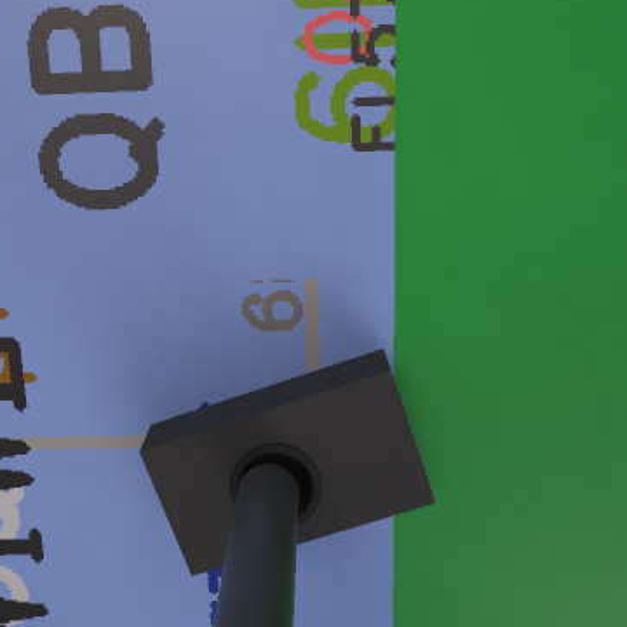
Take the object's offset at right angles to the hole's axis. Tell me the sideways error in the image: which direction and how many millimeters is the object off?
Left, 2 mm

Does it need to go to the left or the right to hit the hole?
right

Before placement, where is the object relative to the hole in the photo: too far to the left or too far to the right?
It's too far to the left.
